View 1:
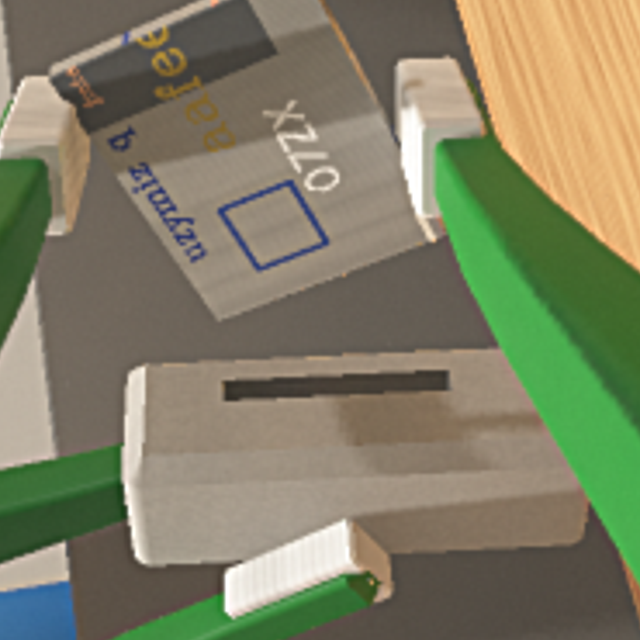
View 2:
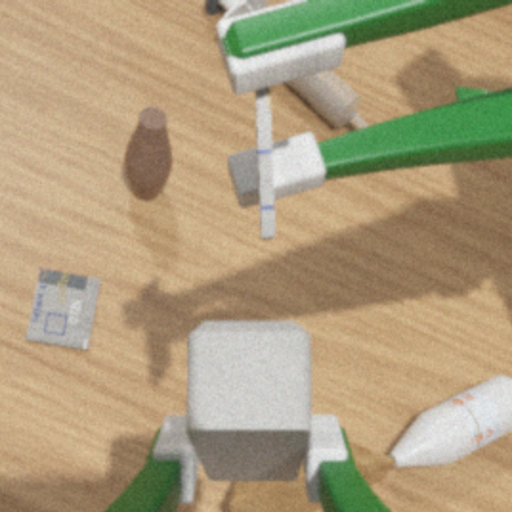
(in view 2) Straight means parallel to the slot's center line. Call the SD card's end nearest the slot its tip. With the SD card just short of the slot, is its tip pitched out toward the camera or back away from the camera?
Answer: Back away from the camera
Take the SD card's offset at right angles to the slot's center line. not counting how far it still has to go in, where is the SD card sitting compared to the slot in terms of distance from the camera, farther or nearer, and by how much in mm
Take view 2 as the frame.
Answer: nearer, 1.0 mm
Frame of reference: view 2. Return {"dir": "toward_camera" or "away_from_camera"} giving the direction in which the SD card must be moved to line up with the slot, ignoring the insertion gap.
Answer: {"dir": "away_from_camera"}
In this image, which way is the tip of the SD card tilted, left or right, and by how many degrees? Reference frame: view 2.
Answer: Right, 2.8 degrees
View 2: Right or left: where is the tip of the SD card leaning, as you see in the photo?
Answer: right
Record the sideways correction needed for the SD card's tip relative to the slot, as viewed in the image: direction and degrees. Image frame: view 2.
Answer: Left, 2.8°
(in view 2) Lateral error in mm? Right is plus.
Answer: 4.9 mm
